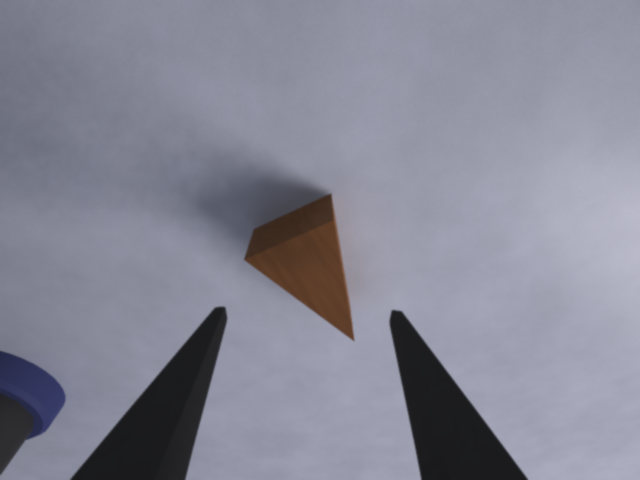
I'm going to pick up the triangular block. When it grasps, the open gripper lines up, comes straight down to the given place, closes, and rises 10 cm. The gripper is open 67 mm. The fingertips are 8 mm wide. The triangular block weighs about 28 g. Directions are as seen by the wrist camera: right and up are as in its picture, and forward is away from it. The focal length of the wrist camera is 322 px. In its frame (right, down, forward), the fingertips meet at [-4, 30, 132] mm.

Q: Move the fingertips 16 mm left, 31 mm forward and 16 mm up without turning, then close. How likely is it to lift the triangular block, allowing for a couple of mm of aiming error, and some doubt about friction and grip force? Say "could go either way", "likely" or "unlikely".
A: could go either way

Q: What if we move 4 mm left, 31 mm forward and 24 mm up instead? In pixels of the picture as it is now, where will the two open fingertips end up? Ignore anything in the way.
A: [235, 250] and [368, 254]

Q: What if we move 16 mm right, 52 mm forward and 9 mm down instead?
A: [281, 307] and [398, 310]

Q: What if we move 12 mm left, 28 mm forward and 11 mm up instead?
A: [219, 277] and [354, 280]
